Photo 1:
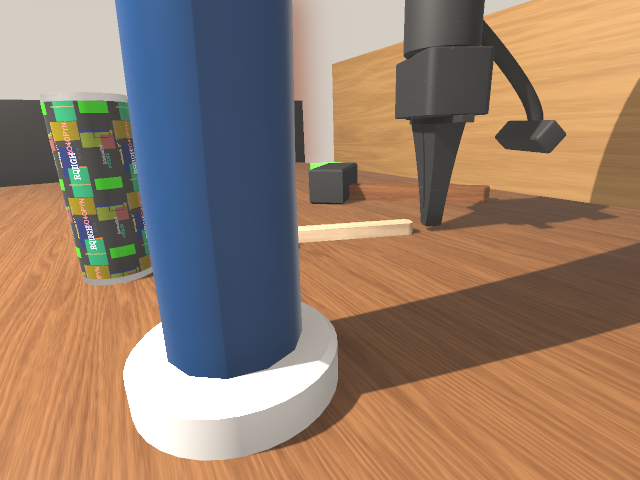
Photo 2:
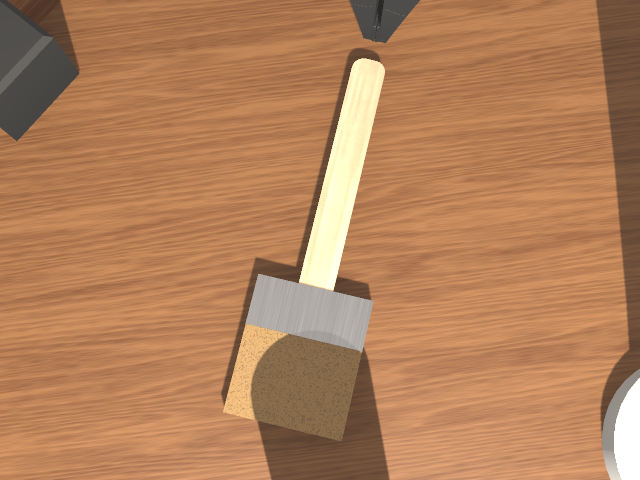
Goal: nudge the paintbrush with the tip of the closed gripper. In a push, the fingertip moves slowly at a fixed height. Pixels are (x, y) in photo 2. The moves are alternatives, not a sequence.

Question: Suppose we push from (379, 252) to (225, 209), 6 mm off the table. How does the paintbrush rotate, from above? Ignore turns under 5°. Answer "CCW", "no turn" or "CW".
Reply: CCW

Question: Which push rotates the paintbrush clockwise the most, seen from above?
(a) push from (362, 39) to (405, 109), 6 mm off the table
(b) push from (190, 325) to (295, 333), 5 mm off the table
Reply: (a)

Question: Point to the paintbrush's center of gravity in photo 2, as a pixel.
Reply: (316, 286)

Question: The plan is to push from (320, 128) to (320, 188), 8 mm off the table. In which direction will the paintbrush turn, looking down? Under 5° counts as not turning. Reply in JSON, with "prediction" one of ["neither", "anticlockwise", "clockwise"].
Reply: {"prediction": "neither"}

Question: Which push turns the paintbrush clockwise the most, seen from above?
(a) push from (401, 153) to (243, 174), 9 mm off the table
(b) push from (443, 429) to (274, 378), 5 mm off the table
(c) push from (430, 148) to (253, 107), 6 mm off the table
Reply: (b)

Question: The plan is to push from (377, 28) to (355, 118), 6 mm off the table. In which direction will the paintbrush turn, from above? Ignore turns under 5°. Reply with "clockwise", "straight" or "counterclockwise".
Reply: straight

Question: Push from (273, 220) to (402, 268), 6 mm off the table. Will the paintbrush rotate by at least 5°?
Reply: Yes

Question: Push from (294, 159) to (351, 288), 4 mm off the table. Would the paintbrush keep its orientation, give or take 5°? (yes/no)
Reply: no

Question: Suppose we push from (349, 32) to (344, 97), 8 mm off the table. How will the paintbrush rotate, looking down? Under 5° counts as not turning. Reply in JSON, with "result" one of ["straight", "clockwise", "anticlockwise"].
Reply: {"result": "straight"}

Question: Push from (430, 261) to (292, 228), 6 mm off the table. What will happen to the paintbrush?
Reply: It slides, and turns counterclockwise by about 25° (seen from above).
